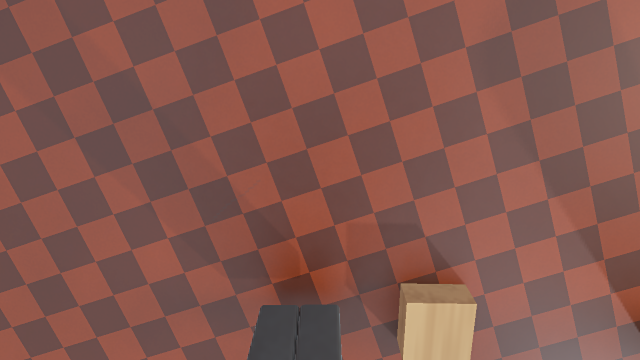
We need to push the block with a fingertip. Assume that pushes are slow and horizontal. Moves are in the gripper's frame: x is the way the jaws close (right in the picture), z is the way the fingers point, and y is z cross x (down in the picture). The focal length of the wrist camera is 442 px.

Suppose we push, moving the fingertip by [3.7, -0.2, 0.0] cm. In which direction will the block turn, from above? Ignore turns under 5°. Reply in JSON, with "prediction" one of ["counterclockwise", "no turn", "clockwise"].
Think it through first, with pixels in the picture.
The push goes from [300, 317] to [412, 310].
In the picture, it goes mostly right.
The center of mass is at [434, 322]. Projected to the push's height, it's at [435, 326].
The push's line passes above the center of mass.
Pushing right, above the center of mass, turns it clockwise.
Answer: {"prediction": "clockwise"}

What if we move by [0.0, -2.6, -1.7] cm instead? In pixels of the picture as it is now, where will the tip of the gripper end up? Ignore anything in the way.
[293, 270]
